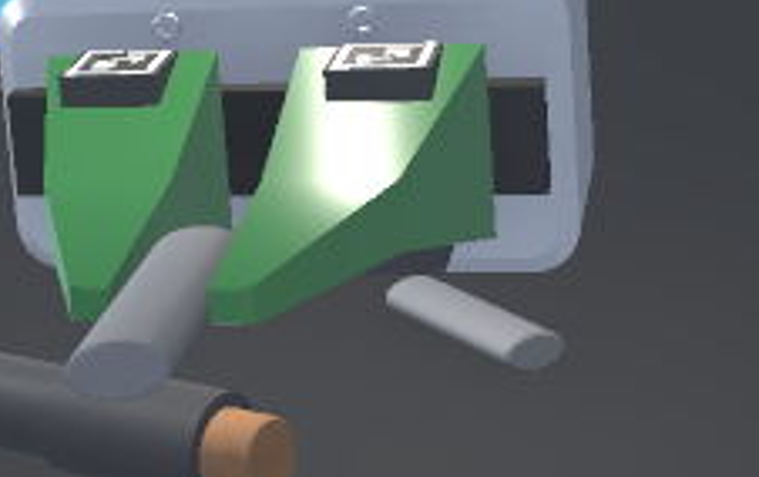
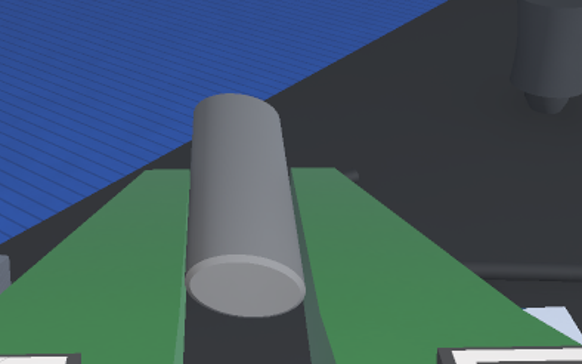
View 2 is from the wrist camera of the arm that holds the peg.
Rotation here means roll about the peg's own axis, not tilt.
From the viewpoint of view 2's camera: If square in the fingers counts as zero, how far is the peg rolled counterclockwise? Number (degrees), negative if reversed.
-9
